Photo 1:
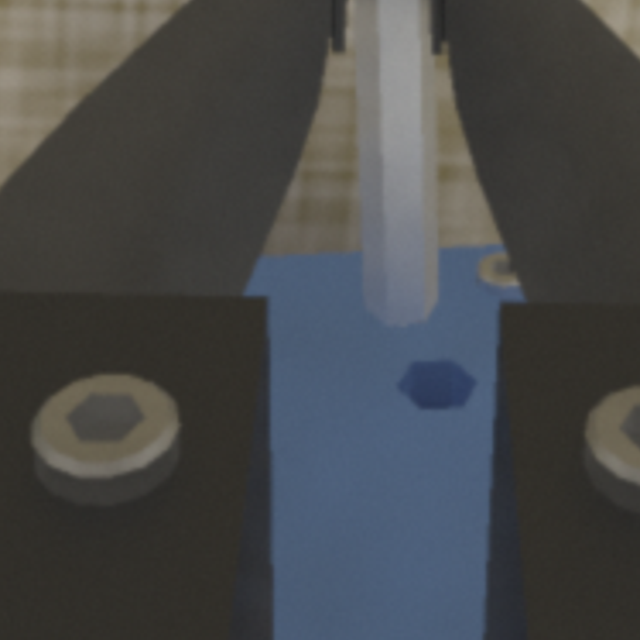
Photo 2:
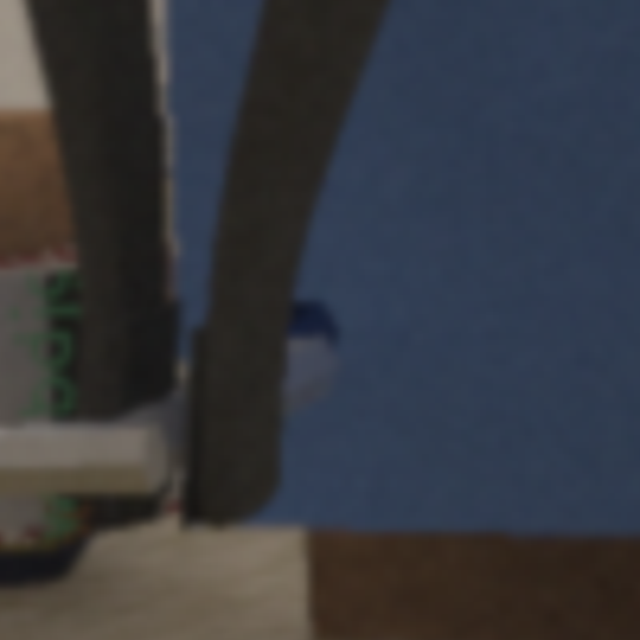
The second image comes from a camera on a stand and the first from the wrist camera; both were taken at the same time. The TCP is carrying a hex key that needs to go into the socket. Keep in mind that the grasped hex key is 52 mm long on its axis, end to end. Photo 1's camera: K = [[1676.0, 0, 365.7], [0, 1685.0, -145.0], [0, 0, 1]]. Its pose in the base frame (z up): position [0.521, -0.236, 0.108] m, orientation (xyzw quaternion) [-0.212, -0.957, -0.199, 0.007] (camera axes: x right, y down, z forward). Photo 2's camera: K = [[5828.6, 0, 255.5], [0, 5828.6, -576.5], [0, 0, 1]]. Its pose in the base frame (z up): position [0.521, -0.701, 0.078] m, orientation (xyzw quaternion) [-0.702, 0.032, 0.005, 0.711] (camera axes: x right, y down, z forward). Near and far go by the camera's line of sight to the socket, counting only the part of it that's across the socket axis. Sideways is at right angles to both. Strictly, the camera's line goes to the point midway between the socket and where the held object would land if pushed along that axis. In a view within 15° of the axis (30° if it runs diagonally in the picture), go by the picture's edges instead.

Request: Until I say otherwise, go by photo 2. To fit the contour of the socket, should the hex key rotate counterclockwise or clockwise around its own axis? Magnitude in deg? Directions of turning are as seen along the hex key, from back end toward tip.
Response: Clockwise, 2°

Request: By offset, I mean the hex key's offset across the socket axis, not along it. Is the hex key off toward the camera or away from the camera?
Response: toward the camera

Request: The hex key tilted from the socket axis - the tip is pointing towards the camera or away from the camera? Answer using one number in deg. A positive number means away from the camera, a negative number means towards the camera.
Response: 2

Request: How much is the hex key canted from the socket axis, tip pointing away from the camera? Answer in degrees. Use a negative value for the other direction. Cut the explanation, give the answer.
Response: 2

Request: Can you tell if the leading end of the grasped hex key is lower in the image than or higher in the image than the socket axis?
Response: Lower
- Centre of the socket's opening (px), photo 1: (437,384)
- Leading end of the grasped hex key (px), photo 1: (401,306)
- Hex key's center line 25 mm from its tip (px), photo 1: (394,37)
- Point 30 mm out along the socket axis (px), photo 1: (447,64)
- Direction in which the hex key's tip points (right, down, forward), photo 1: [0.03, 0.93, 0.38]
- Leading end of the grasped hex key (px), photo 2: (312,365)
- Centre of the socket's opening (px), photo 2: (308,332)
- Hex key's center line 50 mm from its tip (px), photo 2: (119,459)
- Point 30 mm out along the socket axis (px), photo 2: (185,382)
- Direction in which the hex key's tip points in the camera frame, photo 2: [0.34, -0.01, 0.94]
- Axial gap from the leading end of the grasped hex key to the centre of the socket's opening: 6.3 mm
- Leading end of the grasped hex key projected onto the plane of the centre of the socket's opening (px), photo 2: (337,355)
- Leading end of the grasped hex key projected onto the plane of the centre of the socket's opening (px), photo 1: (400,368)
